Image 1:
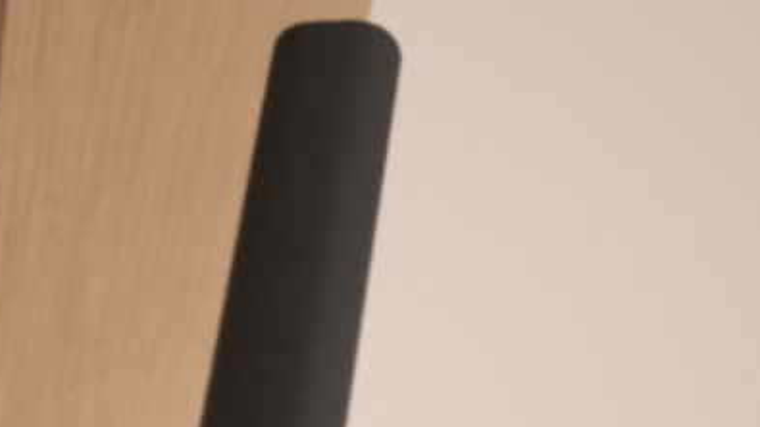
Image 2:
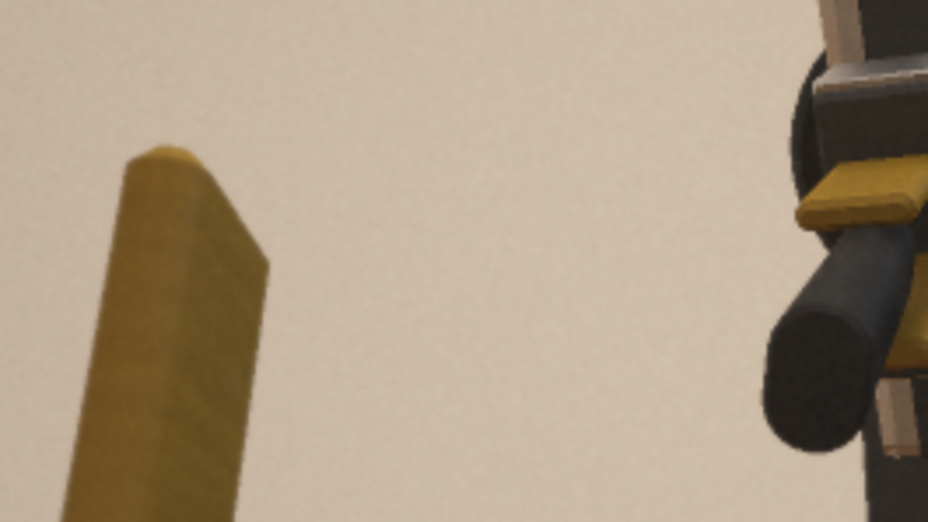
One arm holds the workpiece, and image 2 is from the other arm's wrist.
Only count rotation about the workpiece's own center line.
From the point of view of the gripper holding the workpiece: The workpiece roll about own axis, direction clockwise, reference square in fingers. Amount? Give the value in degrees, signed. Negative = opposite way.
-14
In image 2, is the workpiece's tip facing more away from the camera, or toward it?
toward
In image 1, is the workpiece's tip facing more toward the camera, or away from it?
away
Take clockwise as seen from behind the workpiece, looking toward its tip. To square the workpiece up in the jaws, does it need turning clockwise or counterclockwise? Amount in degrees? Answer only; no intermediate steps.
clockwise, 14°
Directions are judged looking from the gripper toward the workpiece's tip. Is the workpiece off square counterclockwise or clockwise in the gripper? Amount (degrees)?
counterclockwise, 14°
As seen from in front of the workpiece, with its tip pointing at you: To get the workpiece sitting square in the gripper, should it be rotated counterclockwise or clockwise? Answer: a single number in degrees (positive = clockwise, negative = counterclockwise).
-14
